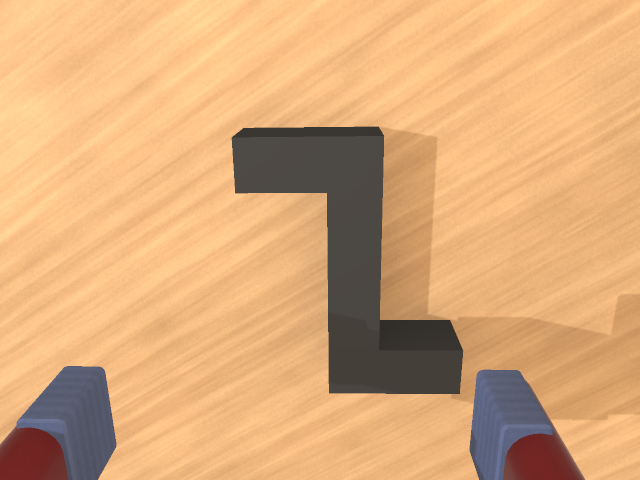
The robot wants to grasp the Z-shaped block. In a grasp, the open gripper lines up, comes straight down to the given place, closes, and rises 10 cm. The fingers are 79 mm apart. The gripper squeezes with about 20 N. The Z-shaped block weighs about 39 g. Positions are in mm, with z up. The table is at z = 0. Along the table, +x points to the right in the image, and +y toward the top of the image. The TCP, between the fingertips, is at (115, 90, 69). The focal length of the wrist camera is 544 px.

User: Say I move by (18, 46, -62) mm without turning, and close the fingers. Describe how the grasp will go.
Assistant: It's held firmly, and lifts cleanly.
